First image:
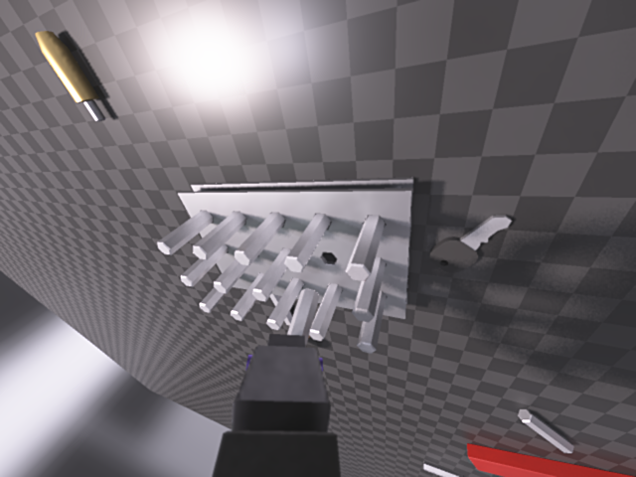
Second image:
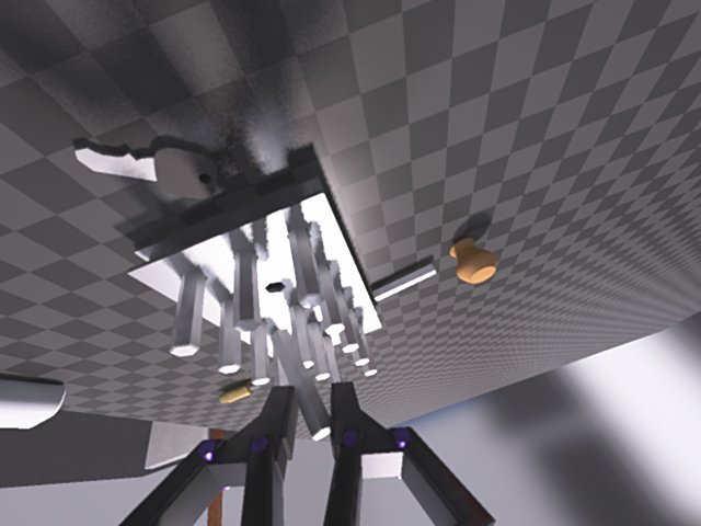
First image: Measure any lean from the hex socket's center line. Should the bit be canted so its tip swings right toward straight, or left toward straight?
Right
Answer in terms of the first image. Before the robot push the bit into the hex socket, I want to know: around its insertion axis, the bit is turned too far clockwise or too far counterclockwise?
Too far clockwise
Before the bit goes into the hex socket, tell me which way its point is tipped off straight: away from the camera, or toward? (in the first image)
Toward
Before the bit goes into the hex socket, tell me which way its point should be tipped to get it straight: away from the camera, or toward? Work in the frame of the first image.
Away
